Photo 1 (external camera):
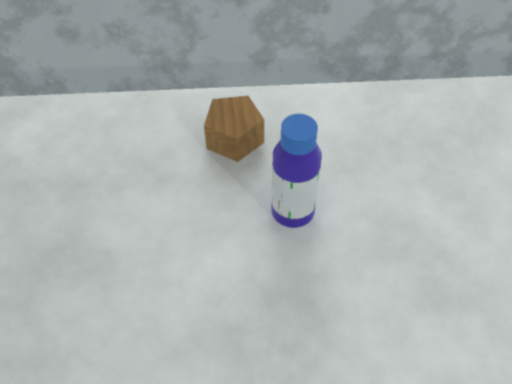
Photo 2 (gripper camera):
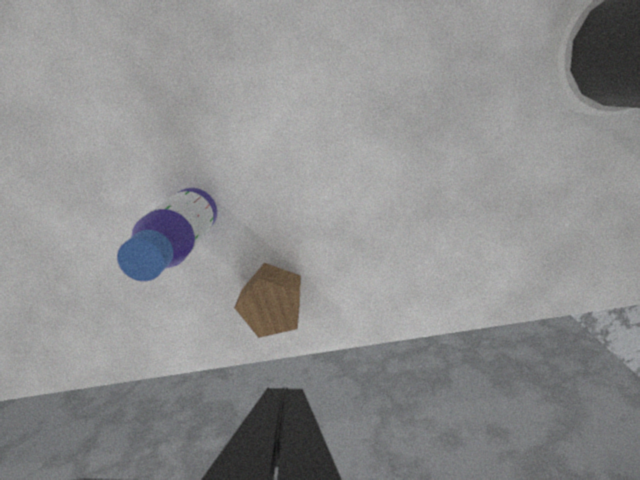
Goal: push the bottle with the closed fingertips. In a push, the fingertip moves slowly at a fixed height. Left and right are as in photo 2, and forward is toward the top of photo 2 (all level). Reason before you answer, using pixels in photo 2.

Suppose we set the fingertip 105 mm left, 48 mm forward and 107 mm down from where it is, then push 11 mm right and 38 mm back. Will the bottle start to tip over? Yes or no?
Center of mass: (174, 228)
Path: (119, 202) to (147, 261)
The push is 103 mm up, and the edge of the base is 20 mm past the center of mass.
Tipping takes table friction over about 0.2, and most tables have more.
Answer: Yes
